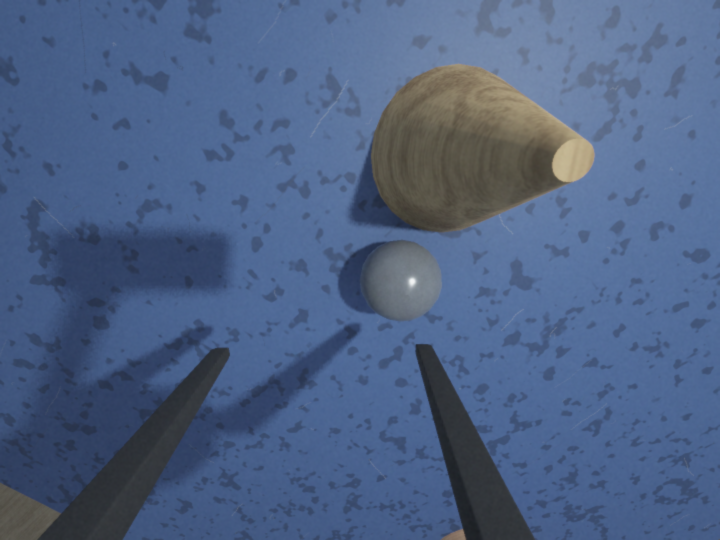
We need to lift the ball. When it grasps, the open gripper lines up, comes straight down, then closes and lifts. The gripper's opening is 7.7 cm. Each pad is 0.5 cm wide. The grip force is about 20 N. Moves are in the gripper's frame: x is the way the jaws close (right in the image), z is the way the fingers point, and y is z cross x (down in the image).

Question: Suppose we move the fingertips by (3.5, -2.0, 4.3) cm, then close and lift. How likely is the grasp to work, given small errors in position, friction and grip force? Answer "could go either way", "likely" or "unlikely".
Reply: likely
